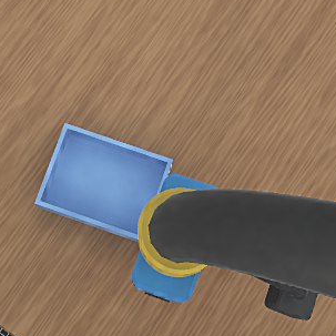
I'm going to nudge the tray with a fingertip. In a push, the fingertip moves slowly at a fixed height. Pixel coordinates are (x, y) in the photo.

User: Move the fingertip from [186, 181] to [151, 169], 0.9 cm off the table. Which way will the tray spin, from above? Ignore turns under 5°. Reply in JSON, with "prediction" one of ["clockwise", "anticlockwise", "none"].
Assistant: {"prediction": "anticlockwise"}
